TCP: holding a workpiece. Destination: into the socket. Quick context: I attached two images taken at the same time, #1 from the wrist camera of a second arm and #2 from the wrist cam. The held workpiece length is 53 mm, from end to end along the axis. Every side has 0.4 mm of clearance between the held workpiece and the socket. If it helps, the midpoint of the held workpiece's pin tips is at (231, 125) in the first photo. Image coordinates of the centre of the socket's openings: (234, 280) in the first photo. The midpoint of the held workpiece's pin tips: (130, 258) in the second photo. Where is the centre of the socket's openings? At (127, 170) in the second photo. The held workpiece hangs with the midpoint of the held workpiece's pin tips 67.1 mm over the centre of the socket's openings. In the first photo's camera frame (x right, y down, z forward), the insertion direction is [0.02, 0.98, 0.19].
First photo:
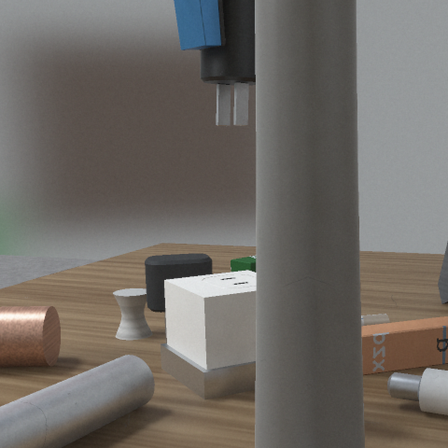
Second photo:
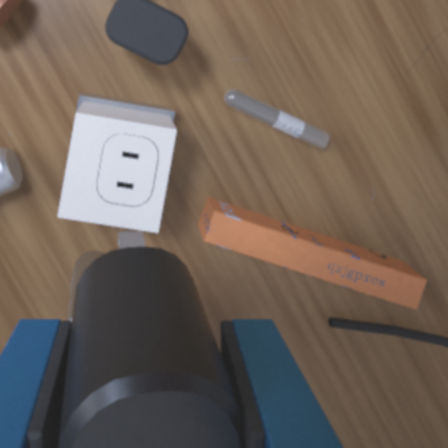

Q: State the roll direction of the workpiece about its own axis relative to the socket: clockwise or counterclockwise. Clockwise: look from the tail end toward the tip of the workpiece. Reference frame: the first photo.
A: Counterclockwise
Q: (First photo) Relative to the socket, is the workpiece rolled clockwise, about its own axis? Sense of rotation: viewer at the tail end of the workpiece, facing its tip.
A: No
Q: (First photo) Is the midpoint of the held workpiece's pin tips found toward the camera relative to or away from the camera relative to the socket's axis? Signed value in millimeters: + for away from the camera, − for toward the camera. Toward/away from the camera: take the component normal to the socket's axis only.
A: -0.6
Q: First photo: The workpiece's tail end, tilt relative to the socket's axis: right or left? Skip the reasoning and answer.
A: Right
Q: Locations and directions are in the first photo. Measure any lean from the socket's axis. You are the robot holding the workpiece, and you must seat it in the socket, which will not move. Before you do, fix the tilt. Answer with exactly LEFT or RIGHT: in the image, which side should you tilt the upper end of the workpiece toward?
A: LEFT
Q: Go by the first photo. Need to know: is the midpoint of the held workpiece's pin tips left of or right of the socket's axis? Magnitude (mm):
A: Right, 0.7 mm
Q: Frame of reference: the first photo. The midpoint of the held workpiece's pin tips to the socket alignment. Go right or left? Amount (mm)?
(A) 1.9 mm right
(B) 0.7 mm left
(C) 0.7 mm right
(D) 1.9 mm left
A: B
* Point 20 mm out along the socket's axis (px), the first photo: (233, 236)
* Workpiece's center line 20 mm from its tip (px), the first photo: (232, 77)
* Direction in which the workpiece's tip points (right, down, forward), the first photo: [-0.03, 0.99, 0.17]
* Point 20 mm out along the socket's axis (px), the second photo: (128, 187)
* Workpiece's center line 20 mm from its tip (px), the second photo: (136, 309)
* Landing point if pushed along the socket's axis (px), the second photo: (128, 172)
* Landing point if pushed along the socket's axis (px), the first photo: (236, 281)
